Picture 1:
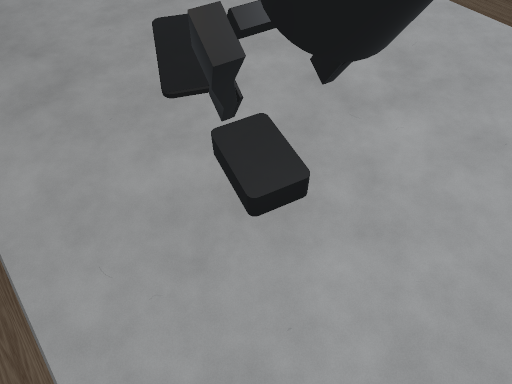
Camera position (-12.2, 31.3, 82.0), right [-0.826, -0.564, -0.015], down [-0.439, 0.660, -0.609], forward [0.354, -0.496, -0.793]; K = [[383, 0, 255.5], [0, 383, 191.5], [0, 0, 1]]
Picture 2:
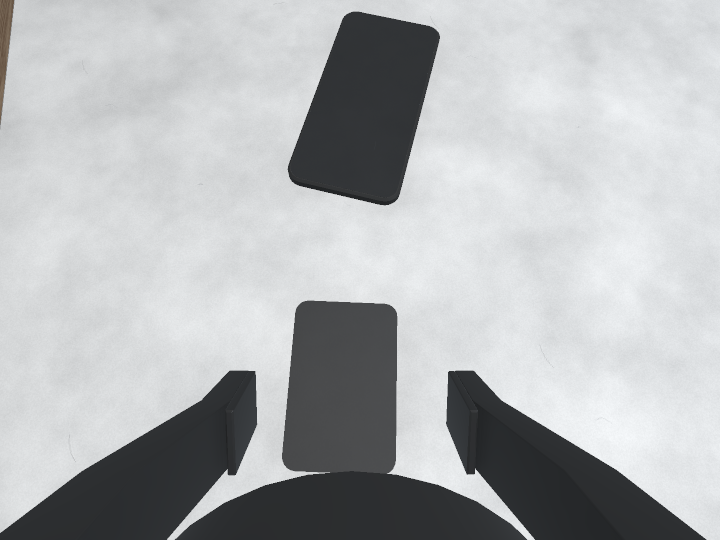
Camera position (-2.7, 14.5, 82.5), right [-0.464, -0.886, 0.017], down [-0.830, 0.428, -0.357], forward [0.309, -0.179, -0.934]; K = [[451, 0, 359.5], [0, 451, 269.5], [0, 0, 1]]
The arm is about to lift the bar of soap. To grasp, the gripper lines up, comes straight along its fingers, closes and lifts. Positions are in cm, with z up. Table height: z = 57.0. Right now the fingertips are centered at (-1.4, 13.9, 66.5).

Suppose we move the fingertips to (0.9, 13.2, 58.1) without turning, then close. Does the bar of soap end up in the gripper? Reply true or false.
true
